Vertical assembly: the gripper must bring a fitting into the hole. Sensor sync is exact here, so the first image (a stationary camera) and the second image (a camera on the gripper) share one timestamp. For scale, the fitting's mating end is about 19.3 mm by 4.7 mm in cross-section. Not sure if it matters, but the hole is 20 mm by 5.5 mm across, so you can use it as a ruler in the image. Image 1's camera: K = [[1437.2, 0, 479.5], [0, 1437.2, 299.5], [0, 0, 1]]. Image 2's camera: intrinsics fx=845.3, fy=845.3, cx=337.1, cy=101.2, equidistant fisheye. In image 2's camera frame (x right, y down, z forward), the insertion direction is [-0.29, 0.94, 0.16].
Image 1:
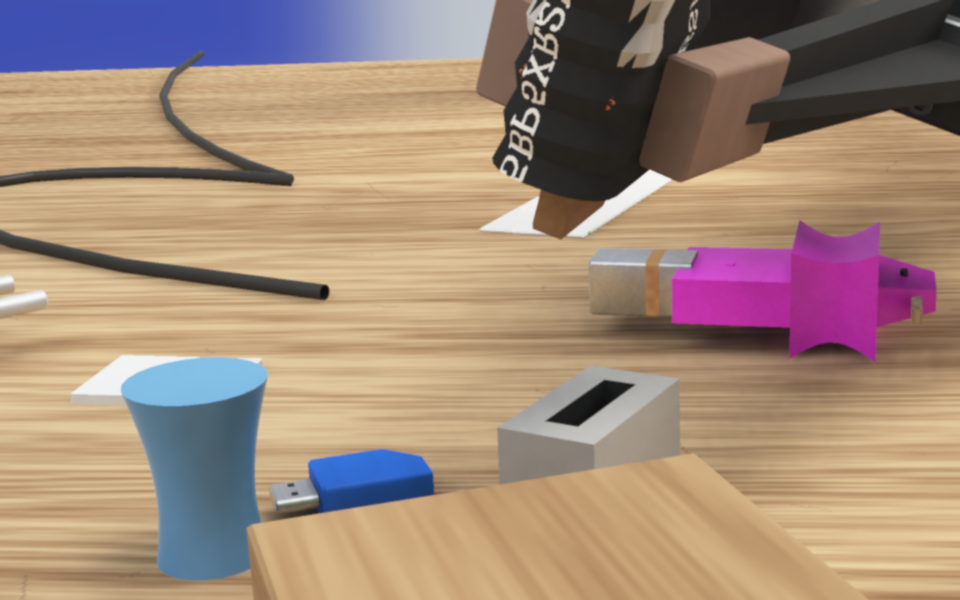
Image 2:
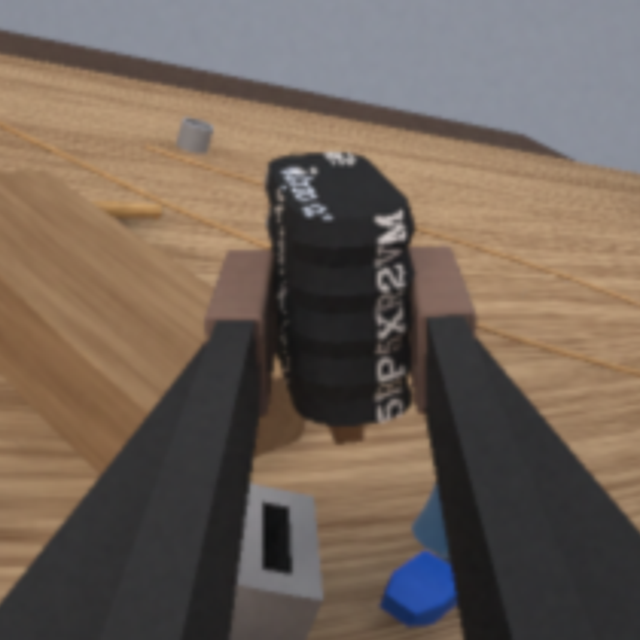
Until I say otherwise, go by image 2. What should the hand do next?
Tilt the fitting's back end 17° to the right and 4° away from the viewer, pivoting on its tip. Roll it 8° clockwise, as seen from its back end. Shift the fitting 0.003 m to the left and 0.001 m toward the viewer. Then guide it straight in.
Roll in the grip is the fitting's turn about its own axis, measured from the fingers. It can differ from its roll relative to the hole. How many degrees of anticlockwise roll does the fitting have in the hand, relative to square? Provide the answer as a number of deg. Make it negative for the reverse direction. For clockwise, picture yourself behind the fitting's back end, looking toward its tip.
12
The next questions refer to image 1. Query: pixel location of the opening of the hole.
(591, 402)
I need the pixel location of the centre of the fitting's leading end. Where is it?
(569, 217)
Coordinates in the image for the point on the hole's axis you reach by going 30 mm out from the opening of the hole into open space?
(587, 210)
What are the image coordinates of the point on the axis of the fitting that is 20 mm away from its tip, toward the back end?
(603, 89)
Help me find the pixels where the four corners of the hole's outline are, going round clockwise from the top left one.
(544, 421), (604, 379), (636, 384), (578, 426)
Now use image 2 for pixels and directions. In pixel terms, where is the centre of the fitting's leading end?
(337, 414)
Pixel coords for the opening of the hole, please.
(276, 536)
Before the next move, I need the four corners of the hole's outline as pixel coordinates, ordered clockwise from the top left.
(261, 501), (289, 507), (292, 575), (261, 569)
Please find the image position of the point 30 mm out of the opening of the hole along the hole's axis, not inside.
(322, 405)
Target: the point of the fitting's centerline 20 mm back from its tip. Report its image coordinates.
(335, 308)
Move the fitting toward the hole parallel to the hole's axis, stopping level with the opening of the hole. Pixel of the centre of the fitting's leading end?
(292, 539)
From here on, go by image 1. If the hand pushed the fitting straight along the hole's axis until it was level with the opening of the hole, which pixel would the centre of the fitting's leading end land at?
(573, 399)
